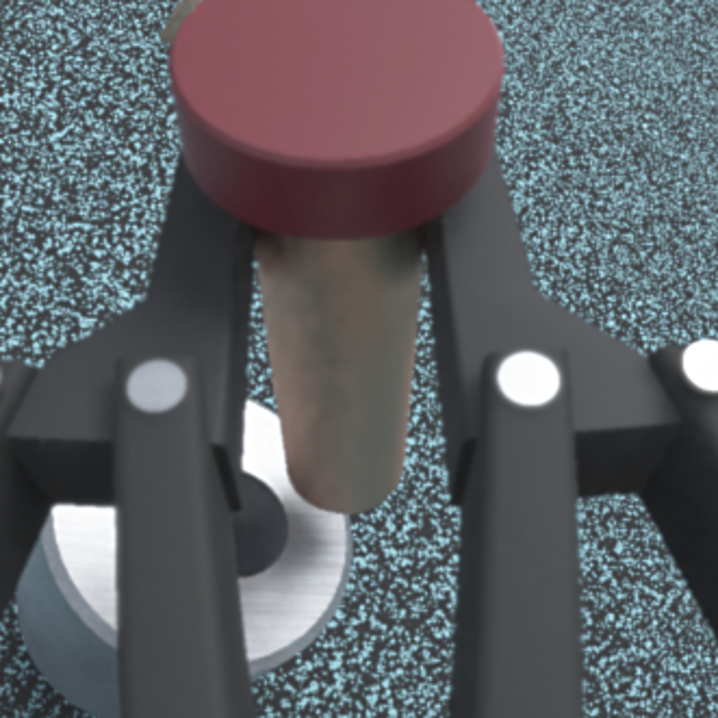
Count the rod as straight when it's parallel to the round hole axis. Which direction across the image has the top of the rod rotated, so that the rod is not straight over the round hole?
Left
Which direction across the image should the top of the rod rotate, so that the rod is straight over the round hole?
Right
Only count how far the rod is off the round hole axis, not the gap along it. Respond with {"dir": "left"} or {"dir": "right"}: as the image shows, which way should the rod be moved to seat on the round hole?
{"dir": "left"}
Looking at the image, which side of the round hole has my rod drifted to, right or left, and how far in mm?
Right, 14.1 mm
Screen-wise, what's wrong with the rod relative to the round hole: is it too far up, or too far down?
It's too far up on the screen.
